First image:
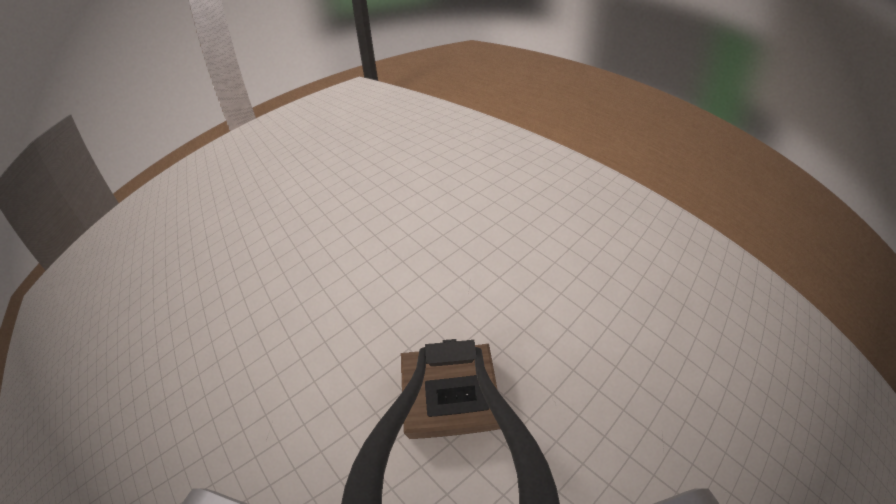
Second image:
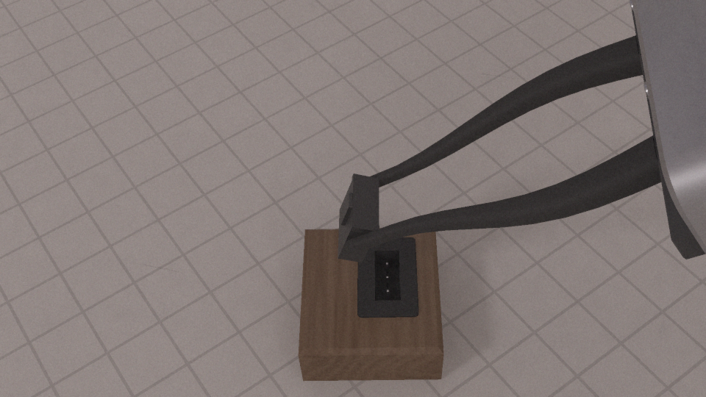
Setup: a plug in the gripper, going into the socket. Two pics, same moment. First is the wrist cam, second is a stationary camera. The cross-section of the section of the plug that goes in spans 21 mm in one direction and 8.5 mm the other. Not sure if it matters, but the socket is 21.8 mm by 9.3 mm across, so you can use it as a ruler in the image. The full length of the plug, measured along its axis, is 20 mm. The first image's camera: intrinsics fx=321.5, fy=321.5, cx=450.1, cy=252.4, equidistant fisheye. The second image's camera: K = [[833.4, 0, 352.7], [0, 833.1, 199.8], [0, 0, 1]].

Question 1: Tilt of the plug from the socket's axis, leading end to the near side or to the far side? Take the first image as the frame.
far side
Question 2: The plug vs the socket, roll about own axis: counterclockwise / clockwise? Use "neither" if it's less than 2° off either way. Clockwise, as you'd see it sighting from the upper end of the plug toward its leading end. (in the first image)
neither
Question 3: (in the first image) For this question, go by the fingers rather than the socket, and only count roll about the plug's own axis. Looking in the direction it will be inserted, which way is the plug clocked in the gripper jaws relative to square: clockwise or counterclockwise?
Counterclockwise
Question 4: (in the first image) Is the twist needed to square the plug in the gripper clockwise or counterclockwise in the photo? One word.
clockwise
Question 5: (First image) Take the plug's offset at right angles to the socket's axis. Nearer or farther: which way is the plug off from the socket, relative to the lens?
Farther
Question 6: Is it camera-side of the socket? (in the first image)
No.
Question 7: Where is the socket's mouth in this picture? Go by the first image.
(456, 395)
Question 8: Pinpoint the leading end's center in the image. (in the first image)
(450, 356)
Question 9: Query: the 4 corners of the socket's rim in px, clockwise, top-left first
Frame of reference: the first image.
(436, 389), (474, 385), (476, 400), (437, 404)
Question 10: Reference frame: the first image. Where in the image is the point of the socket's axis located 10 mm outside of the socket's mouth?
(455, 389)
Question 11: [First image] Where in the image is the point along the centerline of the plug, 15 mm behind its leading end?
(450, 352)
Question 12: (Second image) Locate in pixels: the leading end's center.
(350, 236)
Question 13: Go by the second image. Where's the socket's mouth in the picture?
(387, 274)
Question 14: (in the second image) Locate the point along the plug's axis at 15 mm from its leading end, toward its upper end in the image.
(362, 210)
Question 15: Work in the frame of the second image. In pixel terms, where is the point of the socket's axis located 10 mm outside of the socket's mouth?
(387, 259)
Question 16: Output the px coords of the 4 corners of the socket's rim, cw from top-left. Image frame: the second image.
(374, 250), (399, 250), (400, 300), (375, 300)
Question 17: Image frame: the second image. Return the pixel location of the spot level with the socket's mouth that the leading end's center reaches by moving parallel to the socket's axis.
(353, 277)
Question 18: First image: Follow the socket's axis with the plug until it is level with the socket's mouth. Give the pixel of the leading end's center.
(452, 375)
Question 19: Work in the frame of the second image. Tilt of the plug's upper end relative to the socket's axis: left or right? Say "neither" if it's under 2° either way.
right
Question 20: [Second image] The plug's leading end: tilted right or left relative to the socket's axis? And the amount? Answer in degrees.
left, 18°
